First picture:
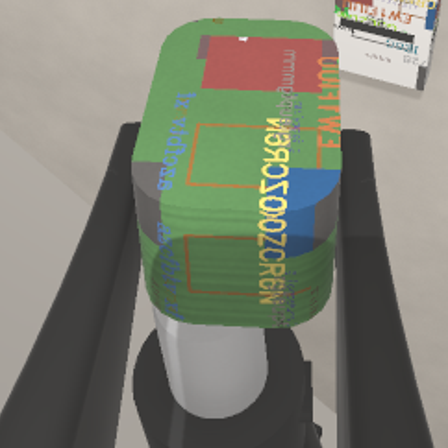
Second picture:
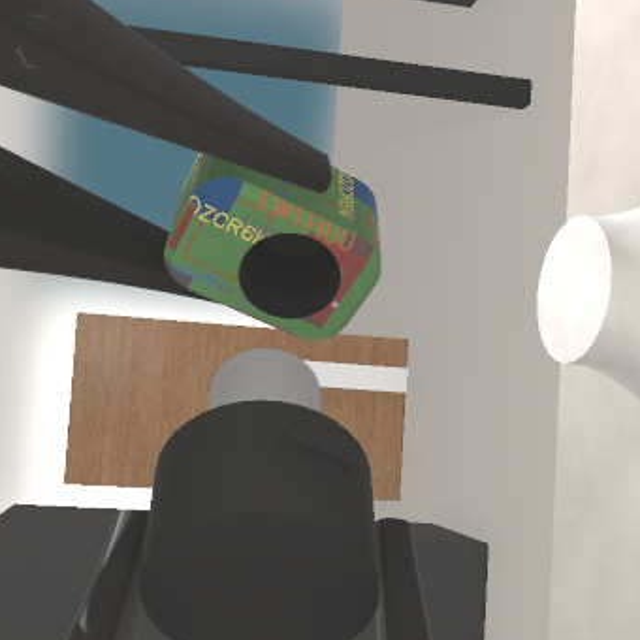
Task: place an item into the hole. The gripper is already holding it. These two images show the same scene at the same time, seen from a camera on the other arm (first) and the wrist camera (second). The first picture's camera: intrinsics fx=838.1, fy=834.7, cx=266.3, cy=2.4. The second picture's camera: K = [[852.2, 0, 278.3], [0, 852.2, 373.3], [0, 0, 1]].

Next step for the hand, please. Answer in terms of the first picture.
Swing the item's tail end 4° left, pivoting on its tip. Move the item 8.1 mm right and 1.6 mm towards the camera. Then guide it straight in.
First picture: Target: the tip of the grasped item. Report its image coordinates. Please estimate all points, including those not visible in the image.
[205, 296]
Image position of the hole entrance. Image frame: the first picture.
[247, 203]
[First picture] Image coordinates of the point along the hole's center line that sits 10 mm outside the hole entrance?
[248, 242]
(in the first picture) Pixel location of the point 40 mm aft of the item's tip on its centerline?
[224, 409]
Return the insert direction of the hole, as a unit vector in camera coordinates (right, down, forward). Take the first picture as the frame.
[0.00, -0.83, -0.56]
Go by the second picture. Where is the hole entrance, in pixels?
[289, 277]
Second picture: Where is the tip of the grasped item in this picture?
[265, 390]
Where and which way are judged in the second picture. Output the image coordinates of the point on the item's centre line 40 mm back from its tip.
[261, 555]
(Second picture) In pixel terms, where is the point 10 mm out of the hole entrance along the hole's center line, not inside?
[287, 305]
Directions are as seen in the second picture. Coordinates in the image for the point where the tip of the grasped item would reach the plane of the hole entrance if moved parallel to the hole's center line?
[273, 307]
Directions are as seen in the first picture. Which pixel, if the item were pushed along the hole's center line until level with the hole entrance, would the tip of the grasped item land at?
[199, 198]
